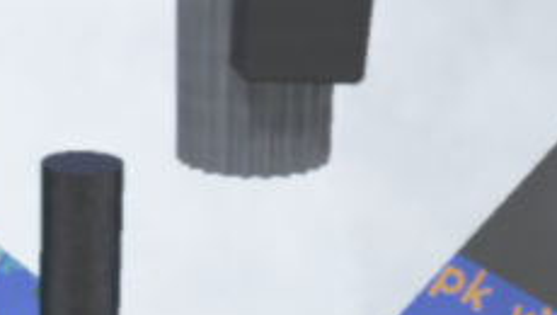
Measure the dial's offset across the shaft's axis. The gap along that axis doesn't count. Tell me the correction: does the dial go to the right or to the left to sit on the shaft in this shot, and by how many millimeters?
To the left, 16.6 millimeters
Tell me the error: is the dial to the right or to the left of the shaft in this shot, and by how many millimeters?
To the right, 16.6 millimeters
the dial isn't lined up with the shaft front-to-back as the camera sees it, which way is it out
forward, toward the camera
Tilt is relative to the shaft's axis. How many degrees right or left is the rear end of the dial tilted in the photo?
2° left.
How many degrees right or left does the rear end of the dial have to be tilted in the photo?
2° right.
